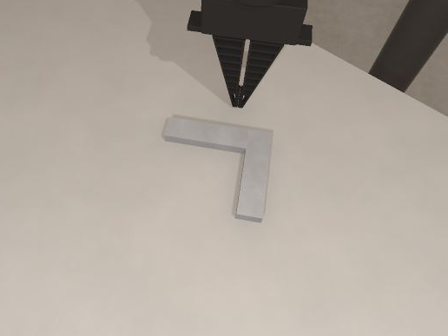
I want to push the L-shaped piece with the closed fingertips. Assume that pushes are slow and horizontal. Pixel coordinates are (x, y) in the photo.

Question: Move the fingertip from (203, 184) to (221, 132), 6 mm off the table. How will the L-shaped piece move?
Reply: It slides, and turns clockwise by about 10° (seen from above).
